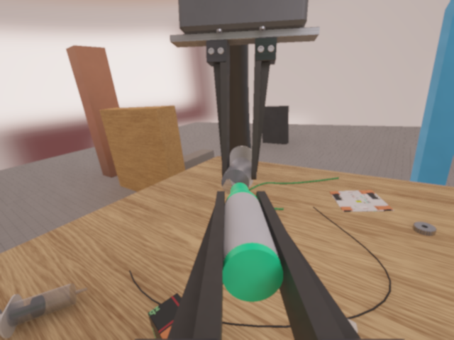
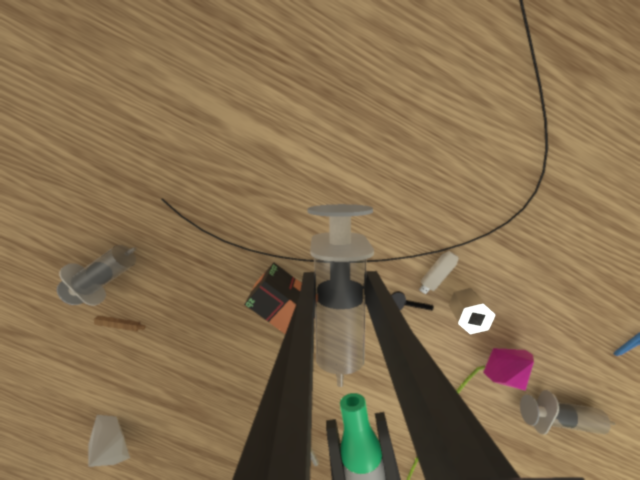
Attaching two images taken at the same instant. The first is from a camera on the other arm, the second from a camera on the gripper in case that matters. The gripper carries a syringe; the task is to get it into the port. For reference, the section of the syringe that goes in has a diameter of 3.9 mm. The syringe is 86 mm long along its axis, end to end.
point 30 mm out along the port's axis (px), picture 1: (237, 179)
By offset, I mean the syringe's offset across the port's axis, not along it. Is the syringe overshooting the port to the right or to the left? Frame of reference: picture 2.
left
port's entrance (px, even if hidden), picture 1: (239, 191)
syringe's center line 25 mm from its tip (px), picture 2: (340, 338)
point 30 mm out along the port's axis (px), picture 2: (343, 346)
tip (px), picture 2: (340, 384)
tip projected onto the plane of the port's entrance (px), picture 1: (233, 192)
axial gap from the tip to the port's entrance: 9.2 mm
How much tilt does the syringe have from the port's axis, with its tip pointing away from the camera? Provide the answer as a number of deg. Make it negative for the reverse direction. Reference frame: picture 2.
0
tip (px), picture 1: (232, 188)
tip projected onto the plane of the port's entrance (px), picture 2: (343, 401)
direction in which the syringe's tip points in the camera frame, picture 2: [0.01, 0.97, 0.23]
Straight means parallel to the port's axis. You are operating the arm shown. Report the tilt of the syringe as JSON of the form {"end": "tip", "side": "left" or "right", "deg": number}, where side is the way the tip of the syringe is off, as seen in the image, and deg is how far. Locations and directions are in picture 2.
{"end": "tip", "side": "left", "deg": 9}
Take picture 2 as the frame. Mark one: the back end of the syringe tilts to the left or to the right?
right
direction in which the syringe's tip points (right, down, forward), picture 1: [-0.16, 0.23, -0.96]
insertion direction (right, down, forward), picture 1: [0.00, 0.23, -0.97]
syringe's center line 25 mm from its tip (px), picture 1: (236, 179)
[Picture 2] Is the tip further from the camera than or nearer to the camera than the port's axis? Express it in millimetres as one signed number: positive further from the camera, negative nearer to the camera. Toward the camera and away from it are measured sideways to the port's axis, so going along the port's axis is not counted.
1.2
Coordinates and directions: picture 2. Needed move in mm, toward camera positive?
1.2 mm
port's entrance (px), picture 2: (352, 401)
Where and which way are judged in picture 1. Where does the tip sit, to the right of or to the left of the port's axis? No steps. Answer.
left
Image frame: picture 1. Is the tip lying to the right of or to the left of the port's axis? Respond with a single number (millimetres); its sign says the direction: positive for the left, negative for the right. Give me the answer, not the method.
4.6
